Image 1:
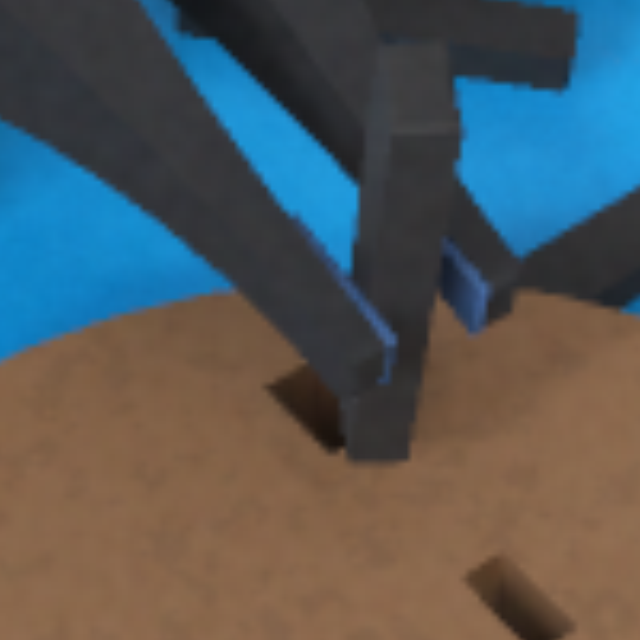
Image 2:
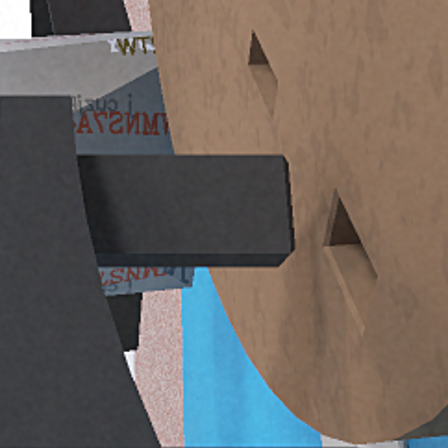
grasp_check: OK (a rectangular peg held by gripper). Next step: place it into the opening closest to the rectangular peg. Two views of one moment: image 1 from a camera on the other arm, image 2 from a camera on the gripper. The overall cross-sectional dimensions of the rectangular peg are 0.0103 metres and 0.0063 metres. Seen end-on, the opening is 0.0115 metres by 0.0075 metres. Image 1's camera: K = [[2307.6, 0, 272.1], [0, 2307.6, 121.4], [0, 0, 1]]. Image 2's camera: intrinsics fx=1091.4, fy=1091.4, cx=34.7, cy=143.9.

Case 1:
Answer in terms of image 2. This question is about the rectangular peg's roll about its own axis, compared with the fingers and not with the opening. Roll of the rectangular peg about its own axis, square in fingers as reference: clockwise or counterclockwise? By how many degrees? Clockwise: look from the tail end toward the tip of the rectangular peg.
clockwise, 28°

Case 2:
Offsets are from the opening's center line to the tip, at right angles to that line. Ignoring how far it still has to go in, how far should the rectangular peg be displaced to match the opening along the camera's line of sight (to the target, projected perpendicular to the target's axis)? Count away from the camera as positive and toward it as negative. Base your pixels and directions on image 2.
-5.5 mm

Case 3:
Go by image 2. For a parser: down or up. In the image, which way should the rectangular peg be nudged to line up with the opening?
down

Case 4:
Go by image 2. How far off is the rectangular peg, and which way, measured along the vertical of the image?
5.4 mm toward the top

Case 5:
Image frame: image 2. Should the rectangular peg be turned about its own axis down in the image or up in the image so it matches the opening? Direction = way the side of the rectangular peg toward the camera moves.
up

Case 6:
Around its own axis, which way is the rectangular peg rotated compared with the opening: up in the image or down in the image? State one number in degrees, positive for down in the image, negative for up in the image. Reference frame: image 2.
31

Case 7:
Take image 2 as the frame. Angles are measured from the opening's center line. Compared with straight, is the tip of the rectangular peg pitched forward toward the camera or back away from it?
The tip is pitched forward toward the camera.

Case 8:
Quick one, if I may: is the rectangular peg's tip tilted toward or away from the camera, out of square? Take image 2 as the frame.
Toward

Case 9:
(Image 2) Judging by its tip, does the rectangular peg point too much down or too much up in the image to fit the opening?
down

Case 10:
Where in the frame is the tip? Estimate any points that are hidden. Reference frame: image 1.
(371, 424)

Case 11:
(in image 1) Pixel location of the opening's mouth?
(325, 401)

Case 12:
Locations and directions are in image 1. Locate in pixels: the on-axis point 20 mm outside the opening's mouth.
(327, 281)

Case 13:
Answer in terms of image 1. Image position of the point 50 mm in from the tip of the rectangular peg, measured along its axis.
(414, 125)

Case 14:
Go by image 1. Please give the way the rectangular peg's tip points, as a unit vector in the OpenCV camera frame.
[-0.04, 0.63, 0.78]

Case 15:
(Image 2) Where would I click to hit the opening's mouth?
(348, 260)

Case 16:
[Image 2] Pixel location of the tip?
(286, 211)

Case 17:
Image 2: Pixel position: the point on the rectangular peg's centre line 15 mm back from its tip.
(141, 211)

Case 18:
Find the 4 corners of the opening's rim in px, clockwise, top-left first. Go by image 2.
(335, 193), (375, 276), (361, 330), (324, 246)

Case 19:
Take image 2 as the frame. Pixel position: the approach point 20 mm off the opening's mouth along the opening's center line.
(146, 278)

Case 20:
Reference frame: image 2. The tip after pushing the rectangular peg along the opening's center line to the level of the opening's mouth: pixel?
(323, 208)

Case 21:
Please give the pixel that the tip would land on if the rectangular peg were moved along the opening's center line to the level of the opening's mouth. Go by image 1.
(370, 446)
